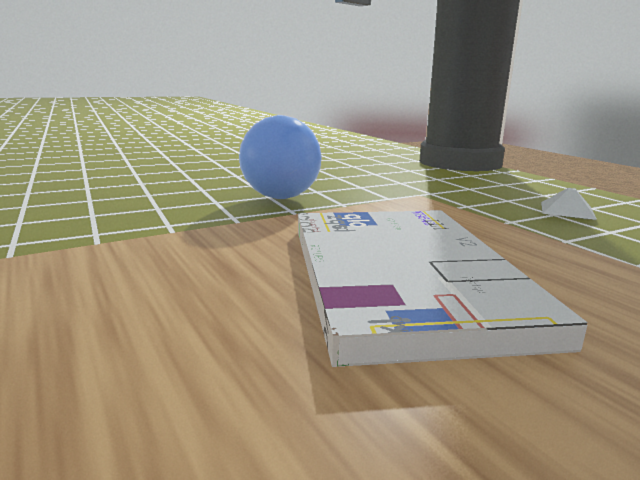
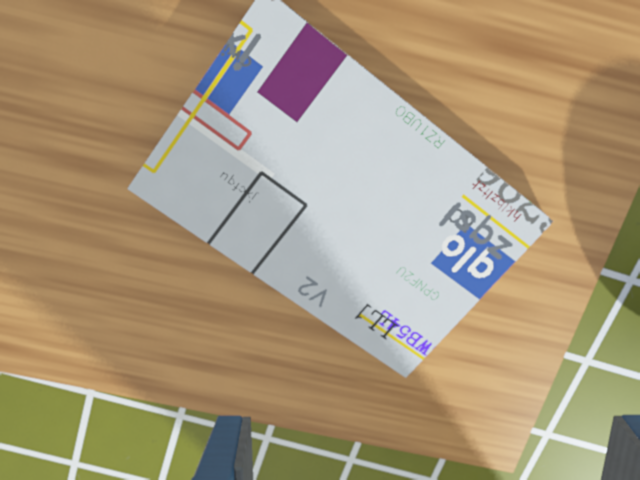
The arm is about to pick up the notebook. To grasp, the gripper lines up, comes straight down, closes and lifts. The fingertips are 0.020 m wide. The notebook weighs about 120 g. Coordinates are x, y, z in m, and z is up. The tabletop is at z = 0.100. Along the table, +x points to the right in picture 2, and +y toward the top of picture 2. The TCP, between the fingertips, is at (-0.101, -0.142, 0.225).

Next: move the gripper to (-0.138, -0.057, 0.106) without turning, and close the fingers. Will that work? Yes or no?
No

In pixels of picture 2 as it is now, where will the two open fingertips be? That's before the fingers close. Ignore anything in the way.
(171, 36) and (396, 36)

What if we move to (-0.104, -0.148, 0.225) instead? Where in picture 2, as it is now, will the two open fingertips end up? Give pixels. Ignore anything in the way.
(241, 473) and (588, 472)

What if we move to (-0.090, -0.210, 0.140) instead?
(306, 447) and (510, 446)

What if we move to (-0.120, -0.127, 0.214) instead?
(174, 366) and (515, 366)

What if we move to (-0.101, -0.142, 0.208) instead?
(258, 406) and (576, 405)

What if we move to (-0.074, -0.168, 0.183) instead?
(356, 427) and (619, 426)

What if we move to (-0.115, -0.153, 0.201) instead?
(210, 424) and (508, 424)
